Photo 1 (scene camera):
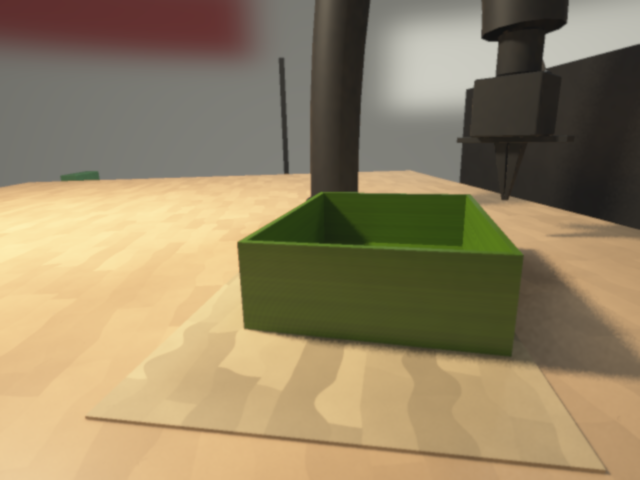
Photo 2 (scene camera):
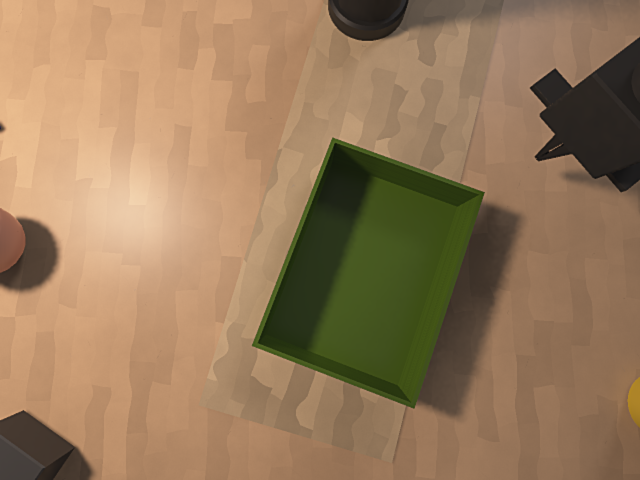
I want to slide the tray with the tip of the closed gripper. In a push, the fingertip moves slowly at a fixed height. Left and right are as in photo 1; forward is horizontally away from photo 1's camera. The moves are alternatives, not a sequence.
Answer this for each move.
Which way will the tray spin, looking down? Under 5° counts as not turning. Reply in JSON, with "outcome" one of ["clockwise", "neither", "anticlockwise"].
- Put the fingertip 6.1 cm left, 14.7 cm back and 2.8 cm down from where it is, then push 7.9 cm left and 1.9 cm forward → {"outcome": "neither"}
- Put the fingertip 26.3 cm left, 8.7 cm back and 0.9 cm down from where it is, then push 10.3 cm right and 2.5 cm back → {"outcome": "clockwise"}
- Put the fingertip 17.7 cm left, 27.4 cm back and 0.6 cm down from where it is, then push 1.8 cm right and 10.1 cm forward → {"outcome": "neither"}
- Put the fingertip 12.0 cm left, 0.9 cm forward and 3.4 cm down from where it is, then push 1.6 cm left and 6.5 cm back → {"outcome": "neither"}
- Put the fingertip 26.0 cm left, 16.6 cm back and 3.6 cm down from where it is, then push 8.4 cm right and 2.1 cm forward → {"outcome": "anticlockwise"}
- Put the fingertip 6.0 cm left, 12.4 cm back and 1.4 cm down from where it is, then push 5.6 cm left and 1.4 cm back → {"outcome": "clockwise"}
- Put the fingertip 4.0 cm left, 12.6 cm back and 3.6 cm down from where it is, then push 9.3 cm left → {"outcome": "neither"}
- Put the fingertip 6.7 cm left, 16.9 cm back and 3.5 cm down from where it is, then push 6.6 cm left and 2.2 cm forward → {"outcome": "clockwise"}
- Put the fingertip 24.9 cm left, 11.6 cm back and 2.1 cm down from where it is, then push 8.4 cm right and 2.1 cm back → {"outcome": "anticlockwise"}
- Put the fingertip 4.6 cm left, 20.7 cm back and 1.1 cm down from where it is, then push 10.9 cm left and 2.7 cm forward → {"outcome": "clockwise"}
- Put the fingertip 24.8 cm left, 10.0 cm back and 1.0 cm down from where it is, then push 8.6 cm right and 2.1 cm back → {"outcome": "neither"}
